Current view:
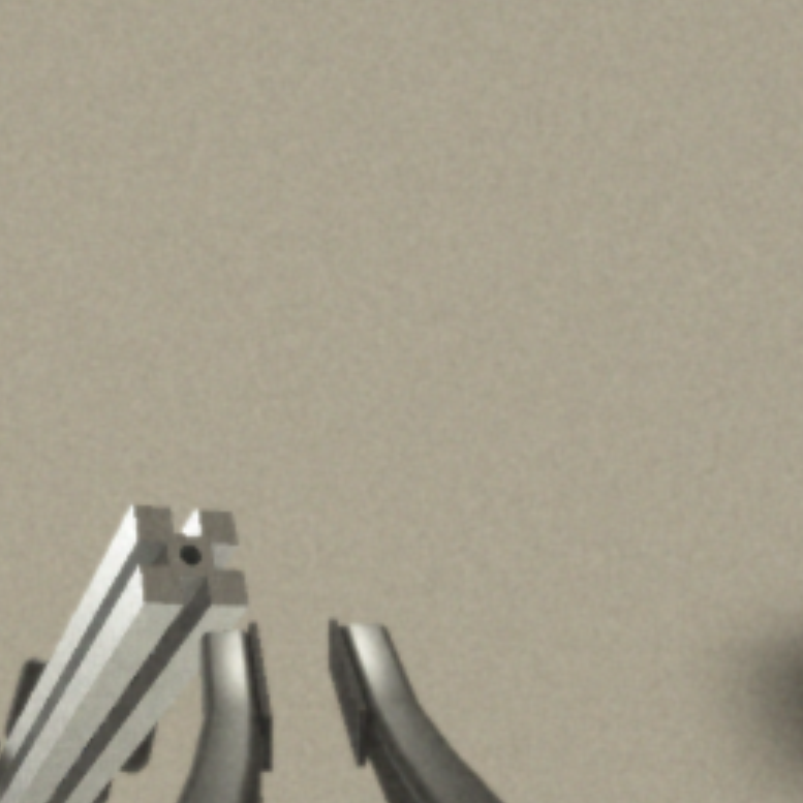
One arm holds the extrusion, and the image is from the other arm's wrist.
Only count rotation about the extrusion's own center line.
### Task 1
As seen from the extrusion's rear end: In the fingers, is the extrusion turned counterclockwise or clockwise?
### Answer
Clockwise
